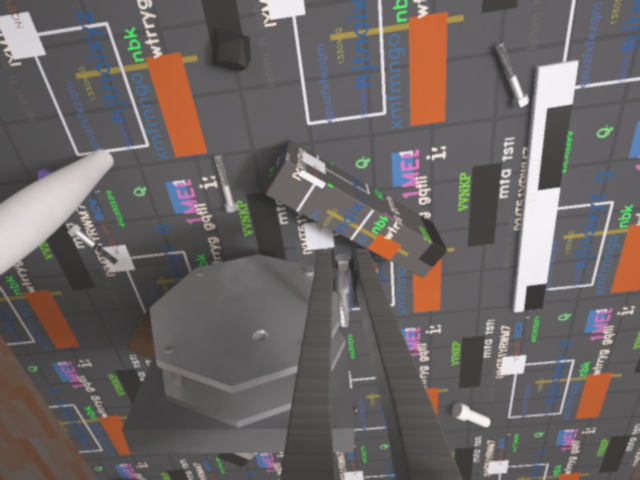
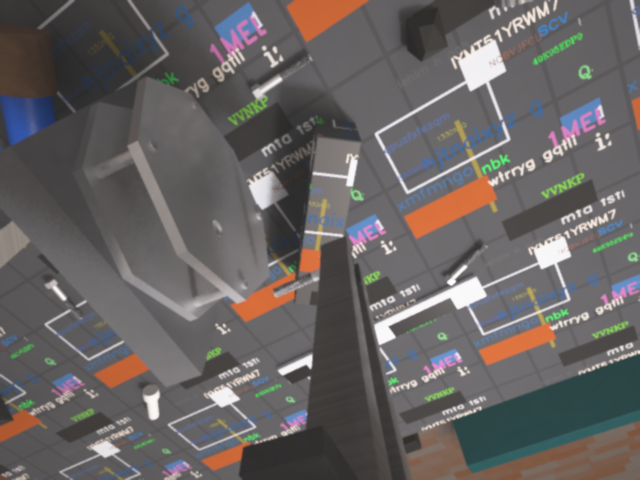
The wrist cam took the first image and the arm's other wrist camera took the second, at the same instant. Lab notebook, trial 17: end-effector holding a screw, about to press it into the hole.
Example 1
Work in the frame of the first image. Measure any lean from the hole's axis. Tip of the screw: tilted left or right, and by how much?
Right by 2°
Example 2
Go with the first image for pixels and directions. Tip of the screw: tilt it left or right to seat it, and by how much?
Left by 2°
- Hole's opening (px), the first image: (260, 335)
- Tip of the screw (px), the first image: (343, 324)
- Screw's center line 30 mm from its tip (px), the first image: (343, 275)
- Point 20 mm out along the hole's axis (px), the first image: (257, 305)
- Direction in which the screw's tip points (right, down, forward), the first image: [0.05, 0.87, 0.49]
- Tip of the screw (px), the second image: (275, 292)
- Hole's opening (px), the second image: (217, 228)
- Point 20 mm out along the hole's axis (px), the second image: (258, 211)
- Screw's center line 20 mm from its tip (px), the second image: (311, 277)
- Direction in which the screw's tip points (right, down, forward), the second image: [-0.89, 0.40, 0.21]
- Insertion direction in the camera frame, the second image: [-0.91, 0.36, 0.21]
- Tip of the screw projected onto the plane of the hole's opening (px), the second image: (263, 297)
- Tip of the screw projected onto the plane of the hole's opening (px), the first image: (343, 333)
